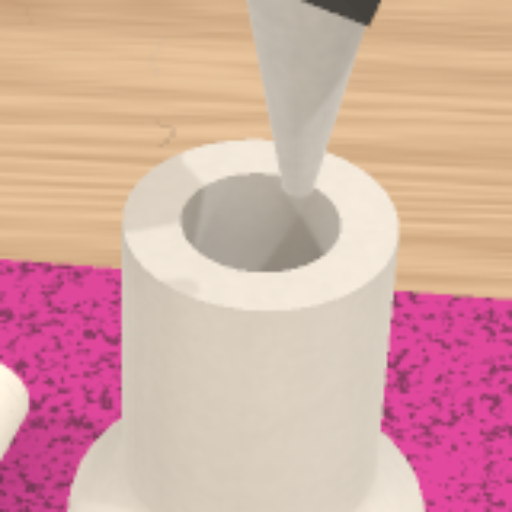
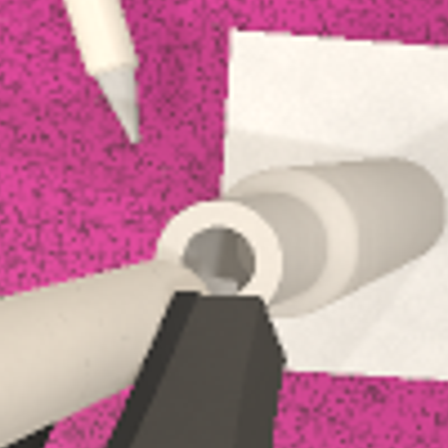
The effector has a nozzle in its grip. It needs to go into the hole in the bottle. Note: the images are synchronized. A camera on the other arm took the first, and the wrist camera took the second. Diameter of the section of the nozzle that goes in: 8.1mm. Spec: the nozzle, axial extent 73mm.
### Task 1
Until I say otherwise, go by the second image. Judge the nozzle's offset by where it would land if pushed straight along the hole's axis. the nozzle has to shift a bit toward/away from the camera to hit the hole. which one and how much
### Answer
away, 2.6 mm
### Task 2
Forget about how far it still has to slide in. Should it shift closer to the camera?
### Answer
No
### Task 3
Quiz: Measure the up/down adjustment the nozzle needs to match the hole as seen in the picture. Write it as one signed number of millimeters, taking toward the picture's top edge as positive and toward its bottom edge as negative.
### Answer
+3.2 mm
